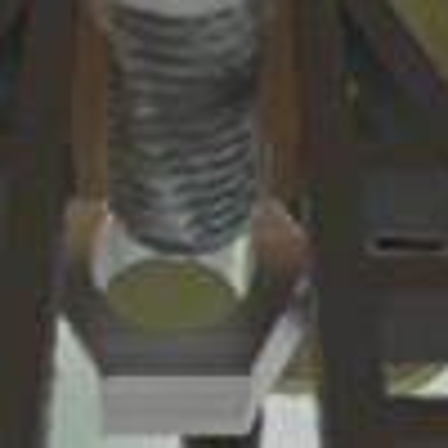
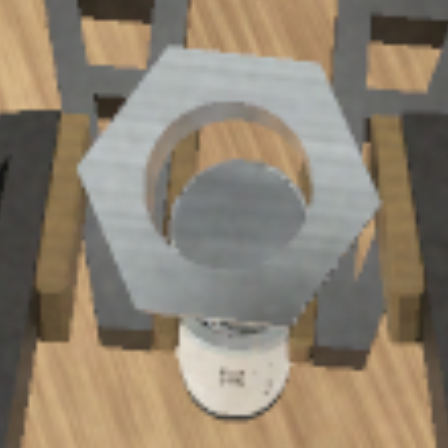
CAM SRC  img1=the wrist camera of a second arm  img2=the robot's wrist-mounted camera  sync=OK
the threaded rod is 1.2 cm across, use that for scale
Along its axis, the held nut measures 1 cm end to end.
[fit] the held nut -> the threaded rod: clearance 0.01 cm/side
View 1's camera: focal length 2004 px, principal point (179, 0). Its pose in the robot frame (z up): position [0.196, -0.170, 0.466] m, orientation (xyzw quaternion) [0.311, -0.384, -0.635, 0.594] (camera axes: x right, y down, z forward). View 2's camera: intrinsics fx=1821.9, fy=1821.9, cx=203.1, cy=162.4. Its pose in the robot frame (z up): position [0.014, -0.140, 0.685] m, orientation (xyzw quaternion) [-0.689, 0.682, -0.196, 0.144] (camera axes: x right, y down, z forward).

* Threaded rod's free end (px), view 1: (182, 195)
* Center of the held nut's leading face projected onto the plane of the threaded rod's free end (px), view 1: (172, 210)
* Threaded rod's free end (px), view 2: (240, 228)

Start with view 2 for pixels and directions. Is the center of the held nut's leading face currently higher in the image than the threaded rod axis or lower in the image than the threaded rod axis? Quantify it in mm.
1.4 mm higher
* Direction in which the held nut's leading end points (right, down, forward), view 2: [0.05, 0.11, 0.99]
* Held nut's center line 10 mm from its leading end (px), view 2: (228, 185)
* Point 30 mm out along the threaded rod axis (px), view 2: (243, 152)
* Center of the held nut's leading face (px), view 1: (173, 258)
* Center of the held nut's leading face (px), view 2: (233, 198)

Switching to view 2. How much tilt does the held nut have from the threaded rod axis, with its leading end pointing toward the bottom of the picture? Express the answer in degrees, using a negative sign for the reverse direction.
-5.0

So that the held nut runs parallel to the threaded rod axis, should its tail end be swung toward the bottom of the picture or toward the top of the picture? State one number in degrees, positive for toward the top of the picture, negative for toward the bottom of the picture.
5.0
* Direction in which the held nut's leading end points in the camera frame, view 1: [0.03, -0.60, -0.80]
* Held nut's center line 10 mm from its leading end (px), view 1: (169, 321)
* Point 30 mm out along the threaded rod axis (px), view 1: (182, 410)
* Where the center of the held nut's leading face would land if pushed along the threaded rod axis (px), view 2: (232, 211)
